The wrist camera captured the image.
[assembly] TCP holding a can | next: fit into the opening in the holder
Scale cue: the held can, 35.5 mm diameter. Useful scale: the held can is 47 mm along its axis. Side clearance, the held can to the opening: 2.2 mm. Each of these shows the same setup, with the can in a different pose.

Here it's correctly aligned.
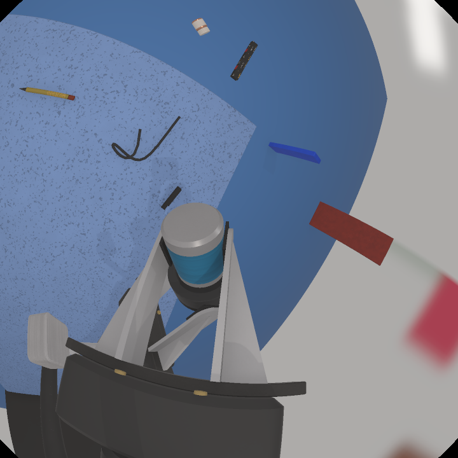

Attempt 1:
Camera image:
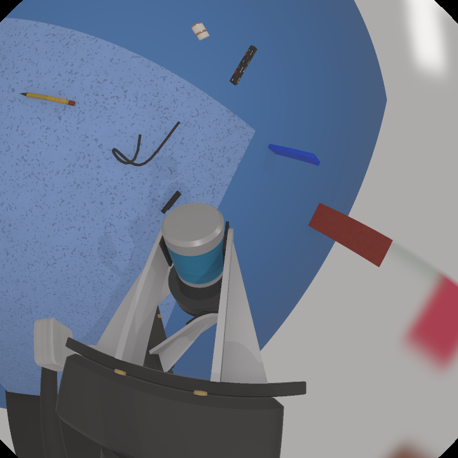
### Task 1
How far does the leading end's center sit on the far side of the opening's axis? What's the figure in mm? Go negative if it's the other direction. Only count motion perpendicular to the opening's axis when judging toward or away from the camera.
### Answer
0.3
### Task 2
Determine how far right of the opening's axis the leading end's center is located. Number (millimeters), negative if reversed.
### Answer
2.0
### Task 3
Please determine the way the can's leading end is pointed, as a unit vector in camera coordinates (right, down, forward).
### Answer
[0.01, 0.70, 0.72]

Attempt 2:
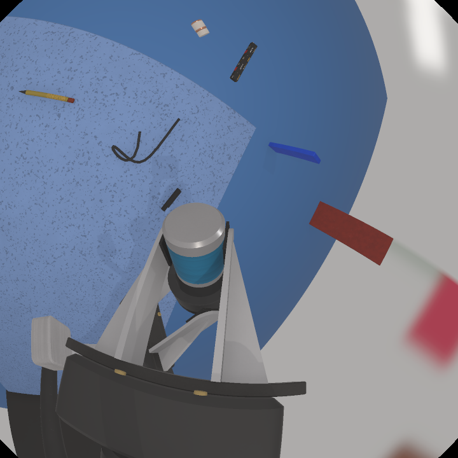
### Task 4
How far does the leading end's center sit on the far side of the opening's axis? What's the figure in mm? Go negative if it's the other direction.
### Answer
0.9
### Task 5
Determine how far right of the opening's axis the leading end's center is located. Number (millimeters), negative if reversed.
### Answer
0.4
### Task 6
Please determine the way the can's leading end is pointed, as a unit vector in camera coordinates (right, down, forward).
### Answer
[-0.03, 0.68, 0.73]
